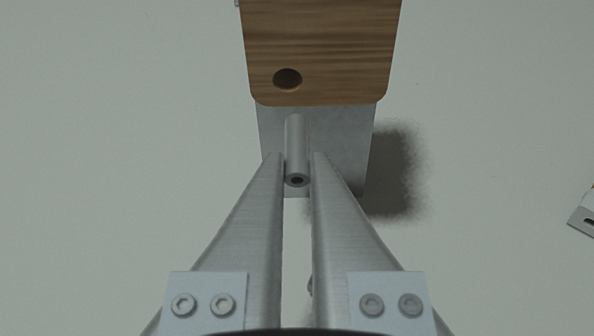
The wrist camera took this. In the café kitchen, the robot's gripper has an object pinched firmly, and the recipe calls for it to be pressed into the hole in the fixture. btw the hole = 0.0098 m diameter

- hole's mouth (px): [287, 80]
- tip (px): [296, 121]
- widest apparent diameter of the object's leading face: 24 px
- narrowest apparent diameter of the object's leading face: 16 px
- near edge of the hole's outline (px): [287, 68]
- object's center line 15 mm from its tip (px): [296, 160]
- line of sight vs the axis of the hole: 39°
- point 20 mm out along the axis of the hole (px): [286, 123]
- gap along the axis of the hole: 16.2 mm
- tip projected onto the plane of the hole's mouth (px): [296, 87]
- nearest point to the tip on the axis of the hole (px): [286, 114]
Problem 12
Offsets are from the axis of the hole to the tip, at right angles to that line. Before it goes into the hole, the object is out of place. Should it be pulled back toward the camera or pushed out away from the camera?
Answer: Pulled back
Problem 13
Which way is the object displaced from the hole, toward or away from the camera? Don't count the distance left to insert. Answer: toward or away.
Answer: away
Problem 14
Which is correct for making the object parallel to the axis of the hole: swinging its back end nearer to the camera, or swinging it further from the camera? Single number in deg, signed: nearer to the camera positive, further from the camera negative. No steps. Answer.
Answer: +3
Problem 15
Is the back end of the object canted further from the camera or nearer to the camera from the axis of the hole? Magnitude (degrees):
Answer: further, 3°
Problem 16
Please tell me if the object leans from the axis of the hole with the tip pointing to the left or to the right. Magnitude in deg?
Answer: 0°
